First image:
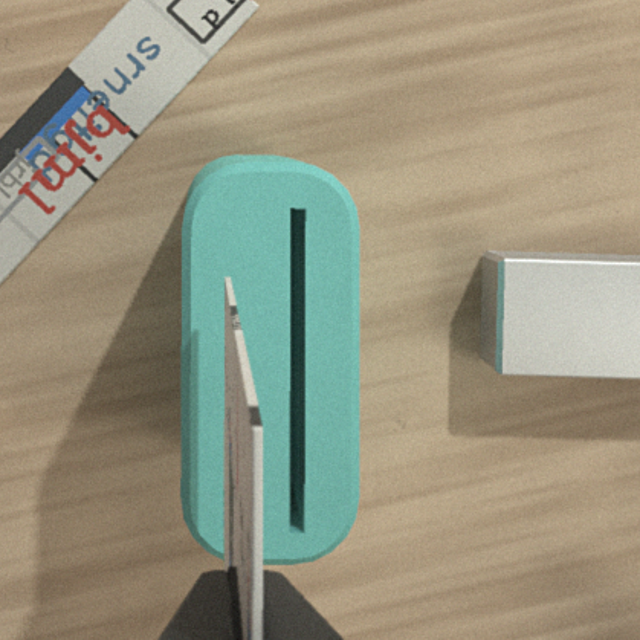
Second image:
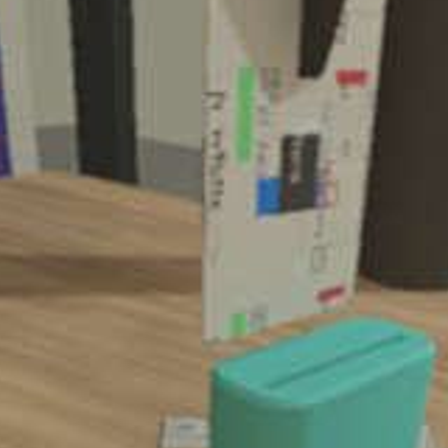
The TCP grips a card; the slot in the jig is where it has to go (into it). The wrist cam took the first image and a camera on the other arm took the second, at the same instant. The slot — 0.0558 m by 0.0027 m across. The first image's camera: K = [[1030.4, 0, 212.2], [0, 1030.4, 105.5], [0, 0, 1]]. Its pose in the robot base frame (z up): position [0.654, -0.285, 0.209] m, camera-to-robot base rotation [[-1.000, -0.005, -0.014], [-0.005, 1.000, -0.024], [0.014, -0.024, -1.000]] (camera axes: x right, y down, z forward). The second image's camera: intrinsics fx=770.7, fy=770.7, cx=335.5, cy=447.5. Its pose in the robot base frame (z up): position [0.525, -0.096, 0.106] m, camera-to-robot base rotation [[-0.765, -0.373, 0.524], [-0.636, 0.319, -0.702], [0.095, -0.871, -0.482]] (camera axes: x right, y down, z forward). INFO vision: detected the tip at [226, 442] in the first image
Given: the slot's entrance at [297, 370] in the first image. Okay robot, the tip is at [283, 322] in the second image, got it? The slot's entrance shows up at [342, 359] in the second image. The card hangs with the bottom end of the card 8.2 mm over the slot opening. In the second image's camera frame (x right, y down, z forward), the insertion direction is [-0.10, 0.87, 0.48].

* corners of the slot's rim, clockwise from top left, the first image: [290, 208], [305, 208], [304, 533], [289, 533]
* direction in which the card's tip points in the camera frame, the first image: [-0.01, 0.02, 1.00]
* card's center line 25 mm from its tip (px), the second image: [289, 222]
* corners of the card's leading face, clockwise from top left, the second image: [205, 345], [345, 303], [348, 304], [208, 346]

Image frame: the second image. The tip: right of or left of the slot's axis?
left
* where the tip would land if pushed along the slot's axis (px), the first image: [225, 427]
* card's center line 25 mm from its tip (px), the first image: [231, 496]
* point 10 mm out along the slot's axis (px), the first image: [303, 384]
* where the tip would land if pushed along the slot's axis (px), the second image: [281, 353]

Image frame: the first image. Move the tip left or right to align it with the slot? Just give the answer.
right

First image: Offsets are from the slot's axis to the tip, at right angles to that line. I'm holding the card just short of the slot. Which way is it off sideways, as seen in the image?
Left.

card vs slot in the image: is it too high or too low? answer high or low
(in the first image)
low

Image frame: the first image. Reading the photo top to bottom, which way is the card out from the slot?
Toward the bottom
